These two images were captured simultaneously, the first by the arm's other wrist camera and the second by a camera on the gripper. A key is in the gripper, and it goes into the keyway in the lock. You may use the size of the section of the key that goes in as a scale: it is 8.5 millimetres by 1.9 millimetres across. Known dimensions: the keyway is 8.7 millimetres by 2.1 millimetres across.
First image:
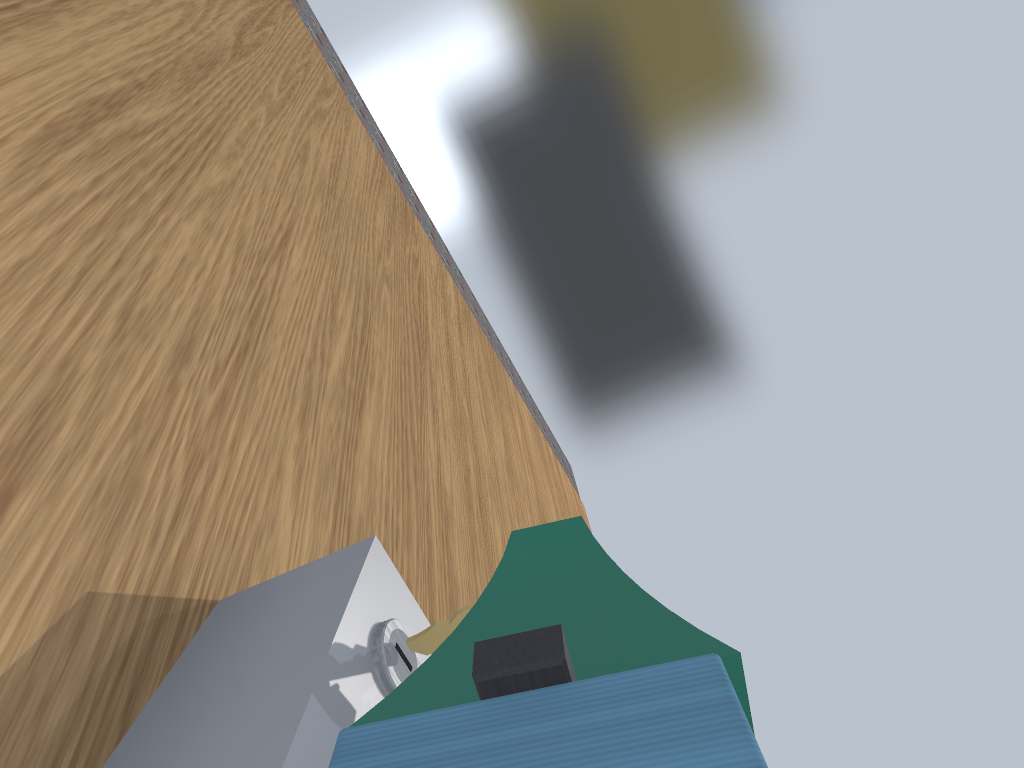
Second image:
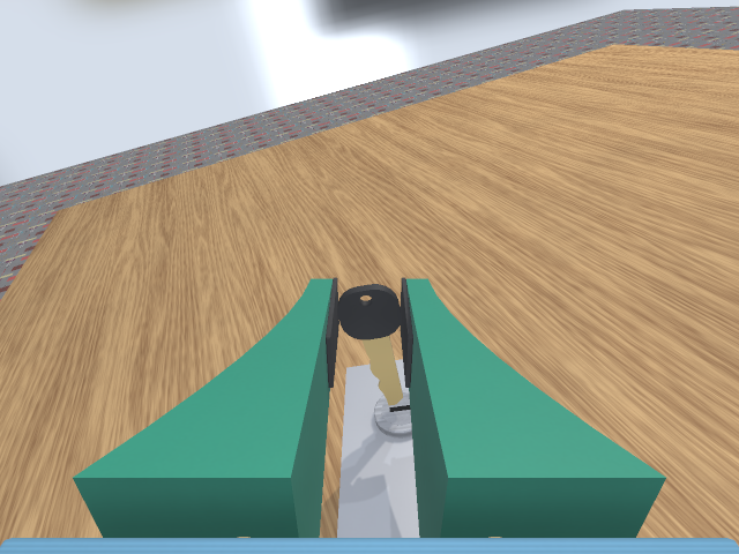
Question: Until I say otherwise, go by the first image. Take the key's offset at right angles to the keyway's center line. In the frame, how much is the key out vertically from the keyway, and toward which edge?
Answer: 2.5 mm, toward the top edge

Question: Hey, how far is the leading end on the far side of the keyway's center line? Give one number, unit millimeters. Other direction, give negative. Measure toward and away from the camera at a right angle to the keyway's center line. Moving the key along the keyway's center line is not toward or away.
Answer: -1.5

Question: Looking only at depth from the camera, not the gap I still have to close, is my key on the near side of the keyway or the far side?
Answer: It's on the near side.

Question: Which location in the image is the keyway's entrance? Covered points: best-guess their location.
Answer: [403, 657]

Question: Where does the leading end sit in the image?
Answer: [409, 644]

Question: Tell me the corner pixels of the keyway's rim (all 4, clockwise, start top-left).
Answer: [396, 641], [412, 667], [411, 673], [394, 647]

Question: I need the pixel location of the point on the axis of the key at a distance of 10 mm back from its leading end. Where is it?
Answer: [444, 631]

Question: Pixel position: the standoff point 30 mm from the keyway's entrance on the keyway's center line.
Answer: [509, 616]

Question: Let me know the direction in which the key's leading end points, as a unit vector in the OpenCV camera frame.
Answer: [-0.90, 0.39, 0.16]

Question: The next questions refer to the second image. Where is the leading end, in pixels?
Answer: [392, 403]

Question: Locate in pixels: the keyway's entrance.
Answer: [401, 408]

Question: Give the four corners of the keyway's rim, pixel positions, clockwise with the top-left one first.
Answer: [389, 407], [413, 404], [414, 408], [389, 412]

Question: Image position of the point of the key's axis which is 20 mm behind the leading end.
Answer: [381, 361]

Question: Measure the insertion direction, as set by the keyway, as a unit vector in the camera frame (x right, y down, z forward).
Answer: [0.20, 0.83, 0.53]

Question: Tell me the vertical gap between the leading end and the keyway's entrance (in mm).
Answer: 3.1

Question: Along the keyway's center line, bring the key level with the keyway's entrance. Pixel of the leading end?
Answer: [393, 409]

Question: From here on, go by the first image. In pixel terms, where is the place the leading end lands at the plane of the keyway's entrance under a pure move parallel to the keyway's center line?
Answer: [398, 648]

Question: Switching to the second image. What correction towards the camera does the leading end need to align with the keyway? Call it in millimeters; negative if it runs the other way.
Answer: +0.5
